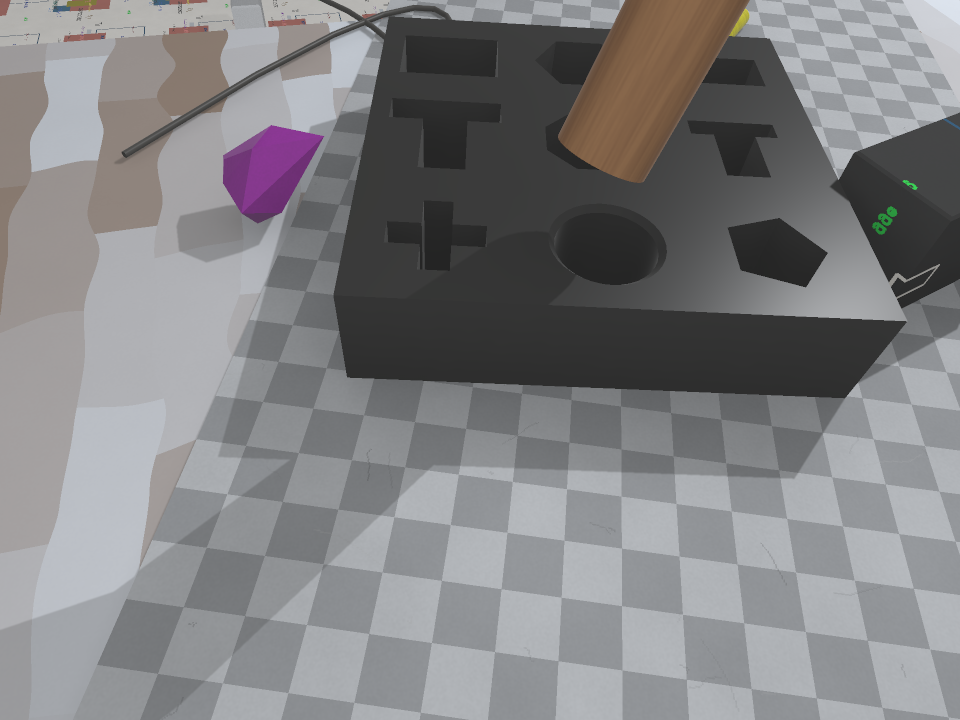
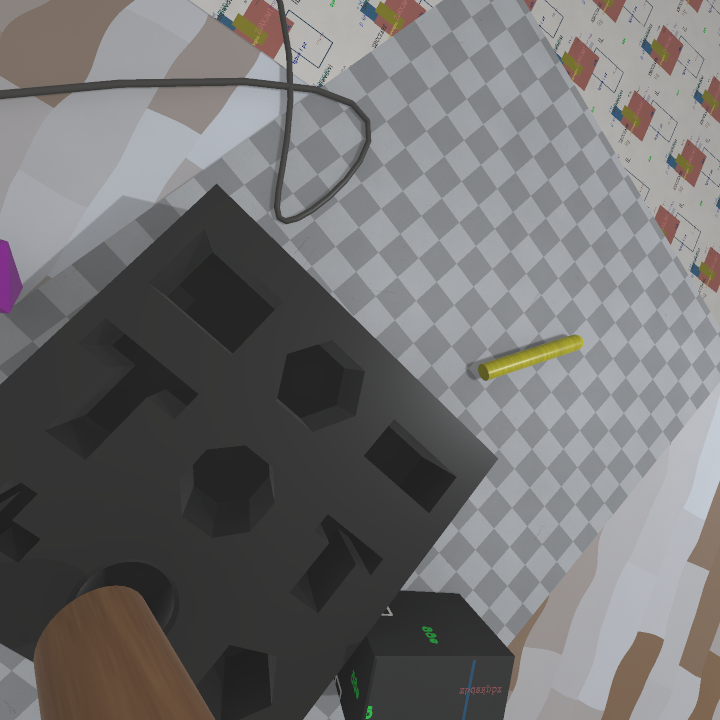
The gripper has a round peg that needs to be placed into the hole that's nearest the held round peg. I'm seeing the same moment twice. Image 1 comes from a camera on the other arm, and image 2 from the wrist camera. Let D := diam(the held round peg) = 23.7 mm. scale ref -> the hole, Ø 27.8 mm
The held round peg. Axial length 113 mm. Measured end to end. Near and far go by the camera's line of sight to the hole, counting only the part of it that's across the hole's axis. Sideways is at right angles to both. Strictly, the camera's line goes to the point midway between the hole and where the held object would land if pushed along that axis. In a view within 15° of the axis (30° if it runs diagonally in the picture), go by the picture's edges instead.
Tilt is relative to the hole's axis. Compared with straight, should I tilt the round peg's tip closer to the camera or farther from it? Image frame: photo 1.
Farther from the camera.

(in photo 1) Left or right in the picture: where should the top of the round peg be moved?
Left

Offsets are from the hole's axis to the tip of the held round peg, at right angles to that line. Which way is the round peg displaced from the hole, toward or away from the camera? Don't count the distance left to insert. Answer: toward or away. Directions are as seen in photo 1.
away

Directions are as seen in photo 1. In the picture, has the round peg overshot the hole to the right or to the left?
It has overshot to the left.

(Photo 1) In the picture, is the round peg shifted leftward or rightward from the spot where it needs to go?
It's shifted leftward.

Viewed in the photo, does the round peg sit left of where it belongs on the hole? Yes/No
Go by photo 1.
Yes
